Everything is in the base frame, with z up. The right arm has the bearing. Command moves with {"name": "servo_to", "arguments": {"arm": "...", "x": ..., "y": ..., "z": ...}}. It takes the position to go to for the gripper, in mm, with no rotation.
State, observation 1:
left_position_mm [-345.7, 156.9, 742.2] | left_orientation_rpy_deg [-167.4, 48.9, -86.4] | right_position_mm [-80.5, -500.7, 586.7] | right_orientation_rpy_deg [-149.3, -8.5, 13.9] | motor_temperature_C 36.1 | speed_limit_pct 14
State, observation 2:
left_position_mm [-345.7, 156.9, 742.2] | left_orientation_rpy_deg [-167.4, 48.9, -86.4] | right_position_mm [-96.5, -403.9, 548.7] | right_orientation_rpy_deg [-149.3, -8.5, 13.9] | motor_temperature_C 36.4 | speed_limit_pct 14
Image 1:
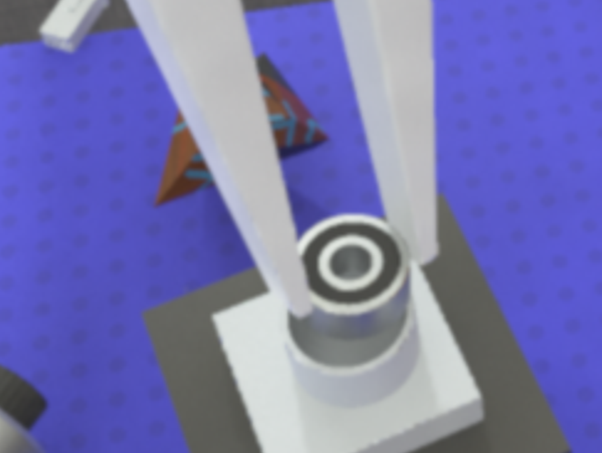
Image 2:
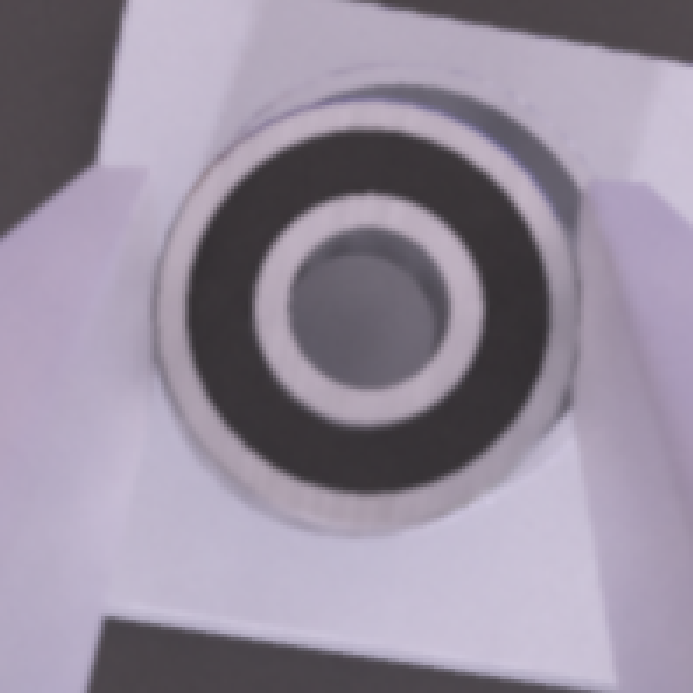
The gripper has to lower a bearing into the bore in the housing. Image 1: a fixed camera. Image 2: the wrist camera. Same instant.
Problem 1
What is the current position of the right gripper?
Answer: [-96.5, -403.9, 548.7]
